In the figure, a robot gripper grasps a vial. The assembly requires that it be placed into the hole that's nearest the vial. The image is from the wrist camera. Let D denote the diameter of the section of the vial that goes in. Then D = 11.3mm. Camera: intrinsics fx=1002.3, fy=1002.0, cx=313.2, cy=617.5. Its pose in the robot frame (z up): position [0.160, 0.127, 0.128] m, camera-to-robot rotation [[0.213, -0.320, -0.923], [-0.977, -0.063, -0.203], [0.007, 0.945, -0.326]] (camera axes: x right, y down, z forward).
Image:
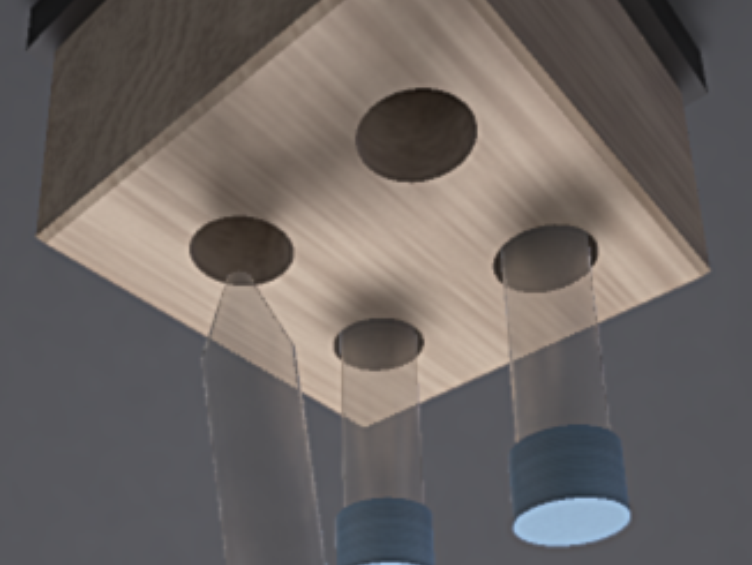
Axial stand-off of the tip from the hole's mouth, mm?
9 mm
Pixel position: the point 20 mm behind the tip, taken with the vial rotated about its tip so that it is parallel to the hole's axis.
[235, 422]
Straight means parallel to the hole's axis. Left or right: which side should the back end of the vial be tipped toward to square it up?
Left
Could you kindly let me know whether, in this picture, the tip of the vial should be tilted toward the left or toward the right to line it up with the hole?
The tip should be tilted toward the right.
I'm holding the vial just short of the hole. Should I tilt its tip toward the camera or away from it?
Away from the camera.
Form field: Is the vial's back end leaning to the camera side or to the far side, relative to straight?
The back end leans 7° to the far side.
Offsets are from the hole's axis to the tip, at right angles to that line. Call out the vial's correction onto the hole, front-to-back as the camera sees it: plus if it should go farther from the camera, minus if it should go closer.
+6 mm
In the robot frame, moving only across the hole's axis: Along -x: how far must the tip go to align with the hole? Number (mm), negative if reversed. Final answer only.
6
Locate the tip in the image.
[238, 277]
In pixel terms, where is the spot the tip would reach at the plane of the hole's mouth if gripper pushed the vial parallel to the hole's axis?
[239, 219]
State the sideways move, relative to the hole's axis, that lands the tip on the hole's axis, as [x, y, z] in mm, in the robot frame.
[-6.1, -1.2, 0.0]
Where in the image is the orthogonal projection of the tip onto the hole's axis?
[240, 309]
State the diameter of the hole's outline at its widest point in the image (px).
105
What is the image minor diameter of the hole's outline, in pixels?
70
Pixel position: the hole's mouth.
[241, 252]
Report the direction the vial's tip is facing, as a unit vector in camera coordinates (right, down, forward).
[-0.13, -0.97, 0.20]
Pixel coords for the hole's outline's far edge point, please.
[241, 286]
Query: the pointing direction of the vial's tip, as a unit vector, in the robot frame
[0.10, 0.15, -0.98]
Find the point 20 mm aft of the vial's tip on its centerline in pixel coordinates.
[258, 431]
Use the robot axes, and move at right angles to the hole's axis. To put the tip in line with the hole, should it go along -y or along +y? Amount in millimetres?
1 mm -y
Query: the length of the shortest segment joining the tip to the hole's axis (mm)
6
